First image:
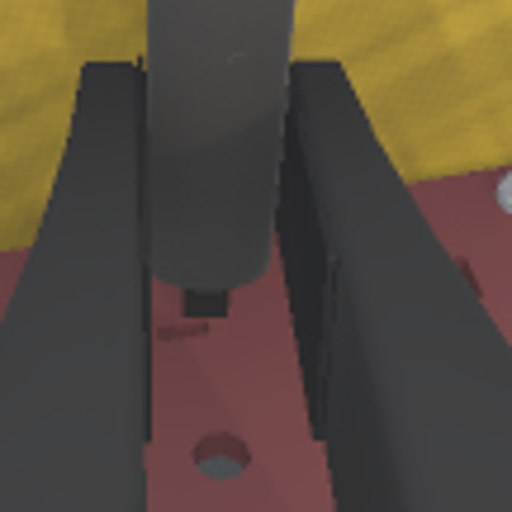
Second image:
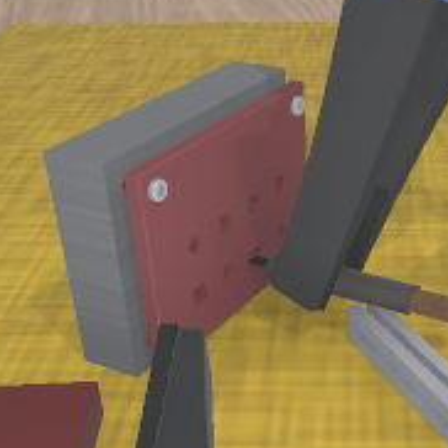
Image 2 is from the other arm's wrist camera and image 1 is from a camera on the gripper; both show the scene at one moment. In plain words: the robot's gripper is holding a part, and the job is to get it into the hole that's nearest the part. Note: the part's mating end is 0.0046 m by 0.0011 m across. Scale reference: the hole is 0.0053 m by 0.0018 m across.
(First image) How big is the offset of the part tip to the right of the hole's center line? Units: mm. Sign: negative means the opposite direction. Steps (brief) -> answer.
Tip at (204, 313), hole at (182, 330)
Gap along the axis ≈ 0.2 mm
Pushed straight in, it lands at (204, 314)
Its miss has a component of 20.6 px to the right
Scale that way ≈ 10.08 px/mm
Offset = 20.6 / 10.08 = 2.0 mm
Final answer: 2.0
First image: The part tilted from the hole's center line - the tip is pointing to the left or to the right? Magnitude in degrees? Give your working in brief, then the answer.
Tip at (204, 313)
30 mm back along its center line: (217, 88)
If it were straight, that would be at (216, 88)
The difference has a component of 0.2 px to the right
At about 11.81 px/mm, that's 0.2 / 11.81 = 0.0 mm
Its rear end leans asin(0.0 / 30) = 0° that way
Final answer: 0 degrees
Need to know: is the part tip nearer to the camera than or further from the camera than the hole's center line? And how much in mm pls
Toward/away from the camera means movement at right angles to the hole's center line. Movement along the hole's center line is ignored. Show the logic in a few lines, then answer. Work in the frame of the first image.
The first image: tip at (204, 313), hole at (182, 330)
The second image: tip at (252, 259), hole at (256, 250)
Let g be the gap along the axis, d the offset away from the first image's camera, and s the offset to the right in the first image
s ≈ 2.0 mm
In the first image it looks 1.8 mm out along the axis: 0.62 g + 0.78 d - 0.01 s = 1.8
In the second image it looks 2.7 mm across the axis (down is positive): 0.96 d + 0.28 s = 2.7
Solving: g = 0.1 mm, d = 2.2 mm
Final answer: further, 2.2 mm
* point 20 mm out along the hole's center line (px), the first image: (188, 189)
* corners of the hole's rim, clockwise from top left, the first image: (154, 328), (206, 319), (211, 332), (159, 342)
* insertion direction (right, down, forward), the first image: [0.05, 0.71, 0.70]
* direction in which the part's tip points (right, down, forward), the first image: [0.05, 0.71, 0.70]
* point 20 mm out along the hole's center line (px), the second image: (316, 265)
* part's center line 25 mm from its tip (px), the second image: (327, 278)
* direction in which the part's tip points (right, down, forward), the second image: [-0.89, -0.24, 0.40]
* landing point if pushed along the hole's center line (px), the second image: (252, 259)
